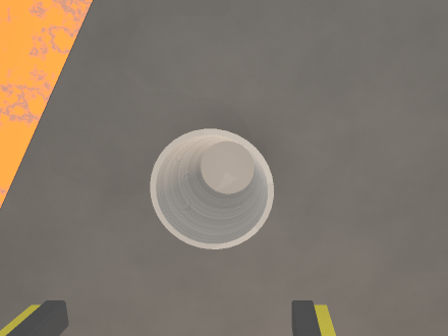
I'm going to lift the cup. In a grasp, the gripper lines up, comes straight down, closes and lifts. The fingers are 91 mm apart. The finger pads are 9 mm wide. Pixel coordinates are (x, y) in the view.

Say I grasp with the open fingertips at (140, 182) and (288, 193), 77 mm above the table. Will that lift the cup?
Yes.
